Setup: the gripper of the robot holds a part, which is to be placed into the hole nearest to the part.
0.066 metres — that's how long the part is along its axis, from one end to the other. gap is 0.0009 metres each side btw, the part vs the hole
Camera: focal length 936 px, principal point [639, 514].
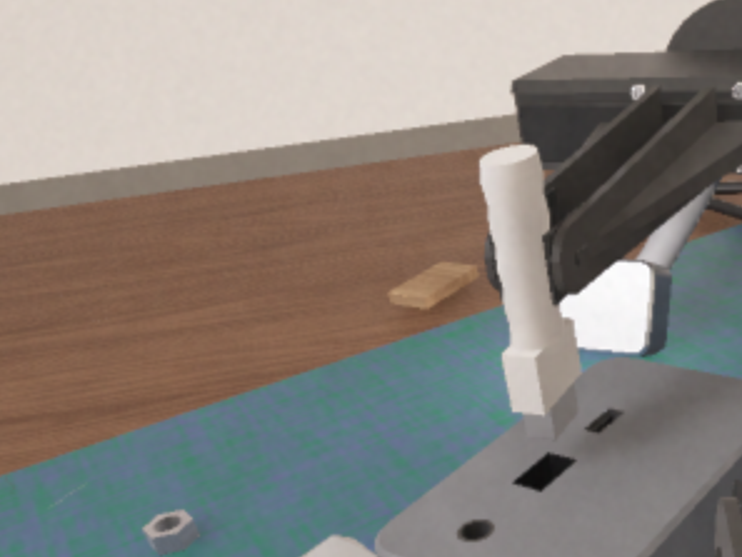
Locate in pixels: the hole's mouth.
[544, 471]
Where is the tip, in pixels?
[553, 425]
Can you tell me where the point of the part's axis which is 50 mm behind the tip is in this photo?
[521, 231]
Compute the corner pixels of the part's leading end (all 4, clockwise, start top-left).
[551, 410], [577, 413], [555, 440], [528, 437]
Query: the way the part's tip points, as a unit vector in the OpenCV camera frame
[0.09, 0.81, 0.58]
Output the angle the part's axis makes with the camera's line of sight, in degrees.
61°
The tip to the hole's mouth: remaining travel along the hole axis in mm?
9.7 mm
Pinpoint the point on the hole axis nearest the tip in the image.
[539, 438]
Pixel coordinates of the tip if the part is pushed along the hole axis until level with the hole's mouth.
[558, 457]
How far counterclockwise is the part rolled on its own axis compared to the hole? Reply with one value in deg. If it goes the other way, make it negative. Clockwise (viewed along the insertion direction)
11
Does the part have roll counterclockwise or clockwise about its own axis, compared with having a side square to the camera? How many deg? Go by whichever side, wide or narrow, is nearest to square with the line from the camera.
Clockwise, 30°
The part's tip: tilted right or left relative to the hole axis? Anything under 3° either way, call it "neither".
neither
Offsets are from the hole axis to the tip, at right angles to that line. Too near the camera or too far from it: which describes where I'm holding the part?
Too far from it.
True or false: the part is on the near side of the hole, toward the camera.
False
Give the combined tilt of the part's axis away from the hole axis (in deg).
0°
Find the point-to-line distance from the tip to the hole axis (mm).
6.9 mm
